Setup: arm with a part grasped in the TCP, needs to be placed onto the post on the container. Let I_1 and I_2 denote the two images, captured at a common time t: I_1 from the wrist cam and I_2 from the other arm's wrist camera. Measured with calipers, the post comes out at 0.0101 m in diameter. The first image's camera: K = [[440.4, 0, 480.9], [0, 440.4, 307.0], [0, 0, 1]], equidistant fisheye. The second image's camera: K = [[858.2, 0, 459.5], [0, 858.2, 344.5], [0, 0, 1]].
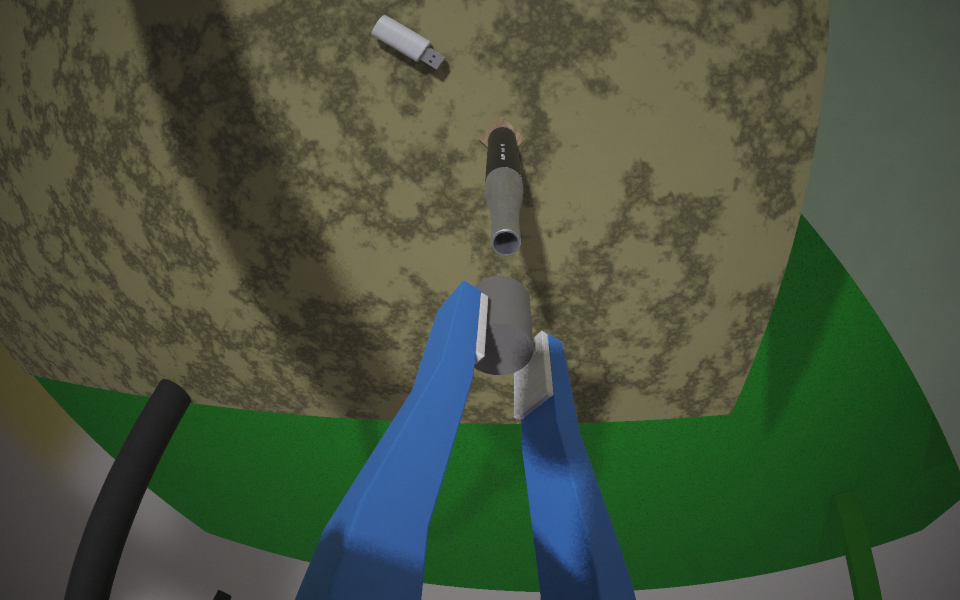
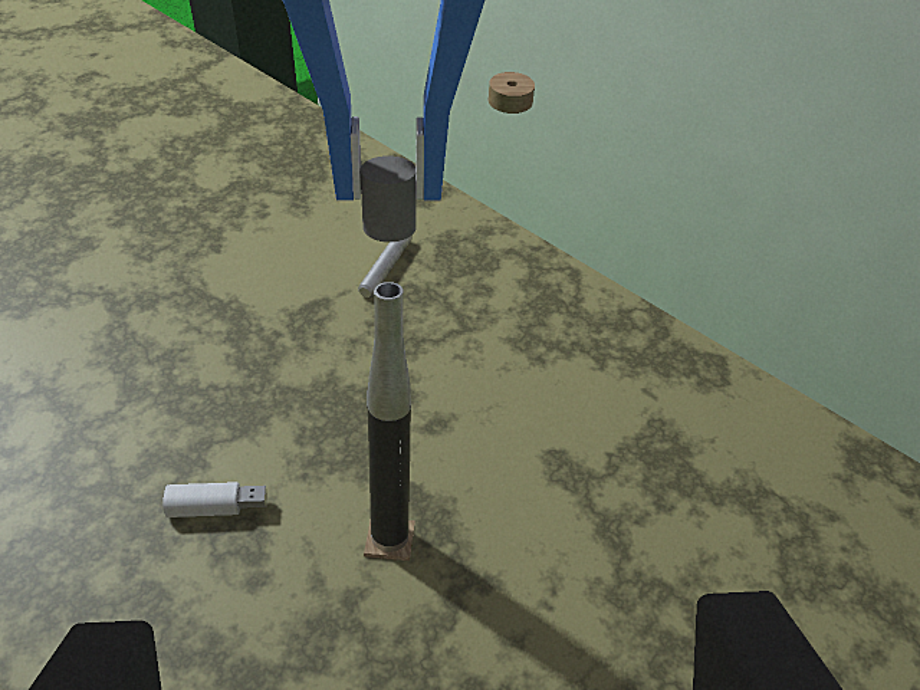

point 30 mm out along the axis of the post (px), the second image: [388, 215]
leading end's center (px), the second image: [389, 227]

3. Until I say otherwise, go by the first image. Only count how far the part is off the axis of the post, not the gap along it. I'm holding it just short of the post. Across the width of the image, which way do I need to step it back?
To the right.
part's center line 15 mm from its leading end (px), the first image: [498, 335]
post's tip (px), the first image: [505, 243]
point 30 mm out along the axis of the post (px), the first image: [507, 295]
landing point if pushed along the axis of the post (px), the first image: [499, 252]

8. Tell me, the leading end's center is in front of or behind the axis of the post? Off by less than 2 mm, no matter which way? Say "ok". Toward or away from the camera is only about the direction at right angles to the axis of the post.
behind

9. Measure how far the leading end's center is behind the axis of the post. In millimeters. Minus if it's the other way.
3.4

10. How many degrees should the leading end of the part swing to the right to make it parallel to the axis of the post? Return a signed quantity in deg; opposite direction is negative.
-1
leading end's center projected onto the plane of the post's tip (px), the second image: [389, 297]
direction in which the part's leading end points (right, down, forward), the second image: [-0.03, 0.76, 0.65]
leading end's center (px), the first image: [499, 300]
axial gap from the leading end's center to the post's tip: 27.9 mm
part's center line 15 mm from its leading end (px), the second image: [388, 186]
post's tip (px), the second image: [388, 290]

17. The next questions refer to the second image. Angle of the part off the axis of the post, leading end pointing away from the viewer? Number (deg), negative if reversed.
0
